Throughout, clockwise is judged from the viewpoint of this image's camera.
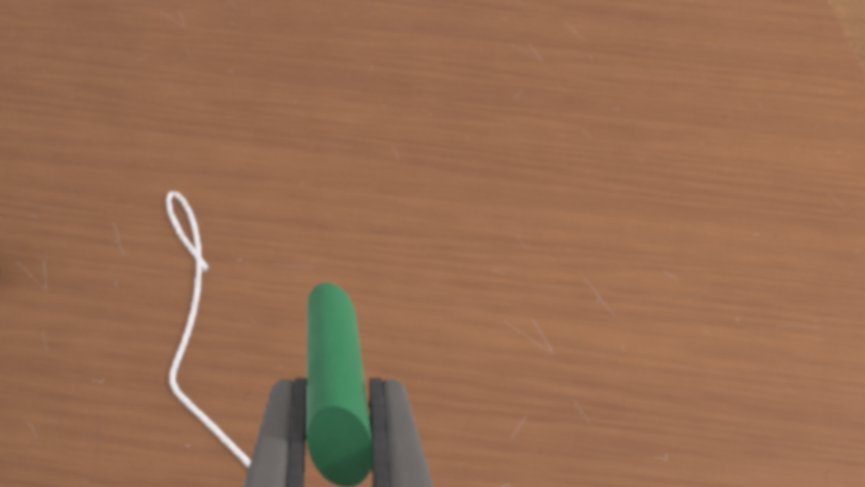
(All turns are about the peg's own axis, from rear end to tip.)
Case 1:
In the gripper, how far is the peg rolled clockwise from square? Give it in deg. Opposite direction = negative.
-15
